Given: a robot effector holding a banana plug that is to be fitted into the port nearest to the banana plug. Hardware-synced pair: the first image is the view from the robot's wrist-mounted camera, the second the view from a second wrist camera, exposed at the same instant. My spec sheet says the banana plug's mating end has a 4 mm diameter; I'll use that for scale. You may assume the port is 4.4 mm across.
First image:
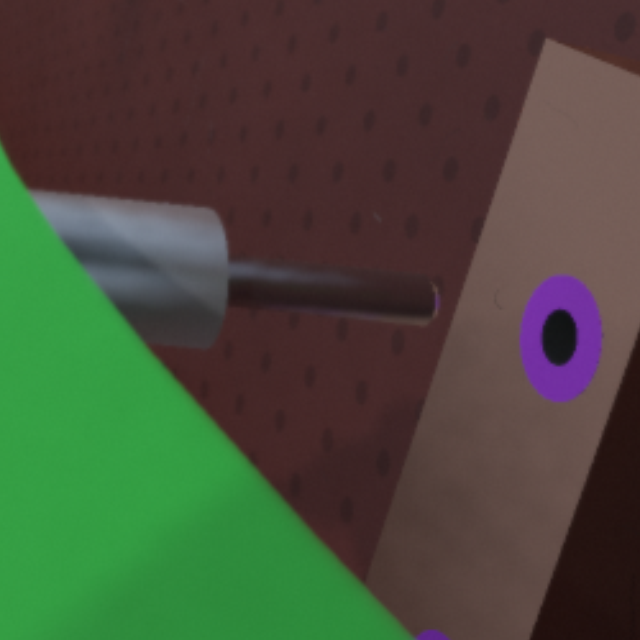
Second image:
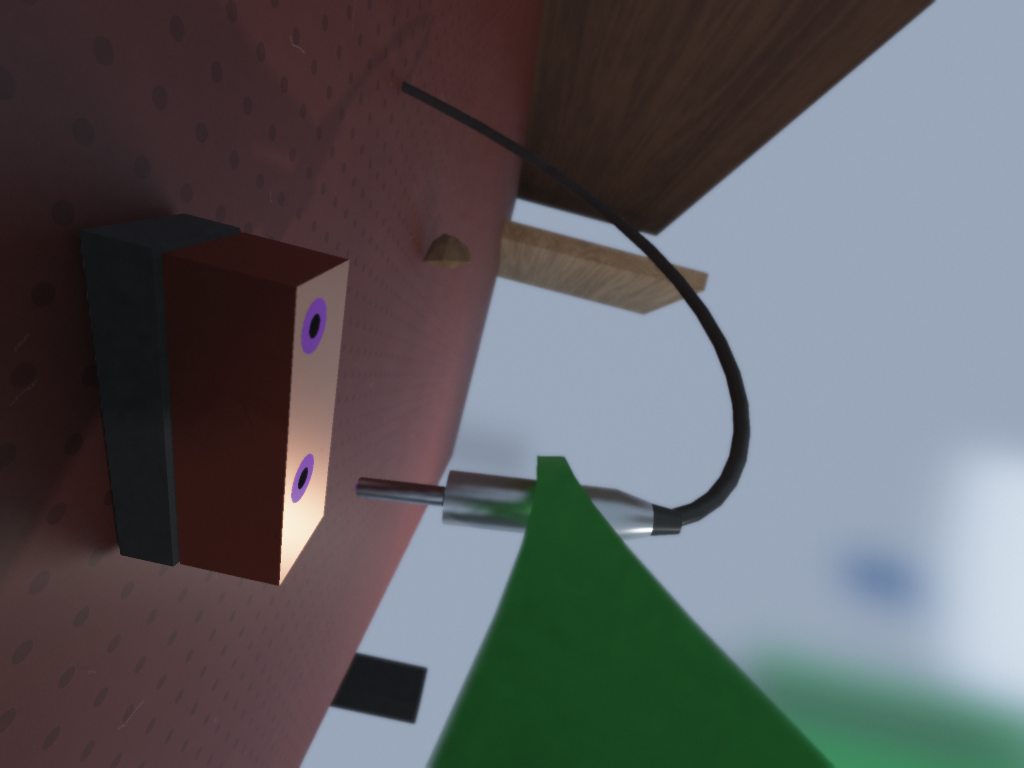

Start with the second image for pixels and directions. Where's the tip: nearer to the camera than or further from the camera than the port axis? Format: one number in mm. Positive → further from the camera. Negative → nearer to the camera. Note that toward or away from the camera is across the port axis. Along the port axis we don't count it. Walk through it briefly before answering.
The second image: tip at [356, 486], port at [302, 478]
The first image: tip at [430, 300], port at [559, 337]
Let g be the gap along the axis, d the offset away from the second image's camera, and s the offset downward in the second image
s ≈ -0.7 mm
In the second image it looks 10.1 mm out along the axis: 0.96 g + 0.29 d = 10.1
In the first image it looks -0.5 mm across the axis (down is positive): -0.86 d - 0.51 s = -0.5
Solving: g = 10.2 mm, d = 1.0 mm
Answer: 1.0
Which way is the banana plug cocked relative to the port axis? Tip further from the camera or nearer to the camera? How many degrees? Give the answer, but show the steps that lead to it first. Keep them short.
If it were straight, the banana plug would be seen about 79° from end-on
It's seen about 75° from end-on
Its back end leans 79 - 75 = 4° nearer to the camera, so its tip points further from the camera
Answer: further, 4°
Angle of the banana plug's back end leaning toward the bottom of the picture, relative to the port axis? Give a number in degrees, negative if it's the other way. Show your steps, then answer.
Tip at [356, 486]
50 mm back along its center line: [606, 514]
If it were straight, that would be at [598, 543]
The difference has a component of 29.3 px toward the top of the picture
At about 5.12 px/mm, that's 29.3 / 5.12 = 5.7 mm
Its back end leans asin(5.7 / 50) = 7° that way, so its tip points toward the bottom of the picture
Answer: -7
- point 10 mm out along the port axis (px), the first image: [440, 309]
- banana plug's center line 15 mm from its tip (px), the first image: [243, 281]
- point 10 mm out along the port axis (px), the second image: [353, 489]
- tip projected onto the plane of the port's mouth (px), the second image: [305, 474]
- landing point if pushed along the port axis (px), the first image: [550, 328]
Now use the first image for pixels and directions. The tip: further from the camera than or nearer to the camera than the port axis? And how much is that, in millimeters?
further, 1.2 mm
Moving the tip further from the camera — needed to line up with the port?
no
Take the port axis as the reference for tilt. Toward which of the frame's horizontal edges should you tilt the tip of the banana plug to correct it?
Toward the bottom edge
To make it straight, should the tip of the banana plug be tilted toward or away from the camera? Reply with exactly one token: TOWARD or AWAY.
AWAY
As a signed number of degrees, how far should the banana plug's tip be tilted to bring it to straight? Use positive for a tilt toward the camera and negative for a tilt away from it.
-3°
